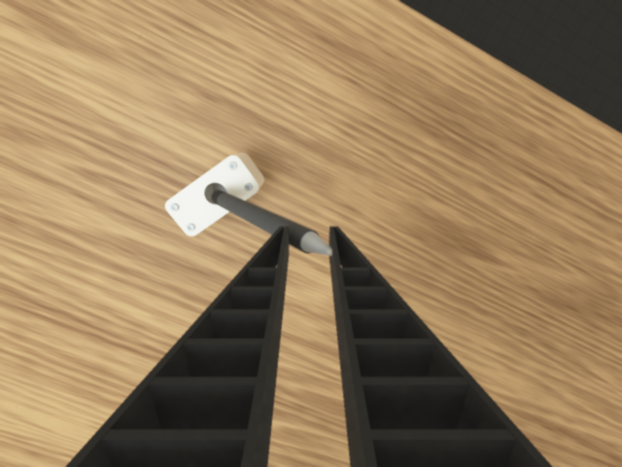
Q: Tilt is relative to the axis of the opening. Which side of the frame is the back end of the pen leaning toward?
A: Right
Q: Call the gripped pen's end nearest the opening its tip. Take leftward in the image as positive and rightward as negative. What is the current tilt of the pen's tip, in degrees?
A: 32°
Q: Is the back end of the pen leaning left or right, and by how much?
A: Right, 32°
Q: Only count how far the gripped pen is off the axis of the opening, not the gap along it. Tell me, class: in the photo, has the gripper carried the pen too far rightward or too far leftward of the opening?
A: It has carried it too far rightward.
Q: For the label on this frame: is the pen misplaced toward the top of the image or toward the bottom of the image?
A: Bottom
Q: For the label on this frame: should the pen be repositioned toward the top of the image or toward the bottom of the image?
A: Top
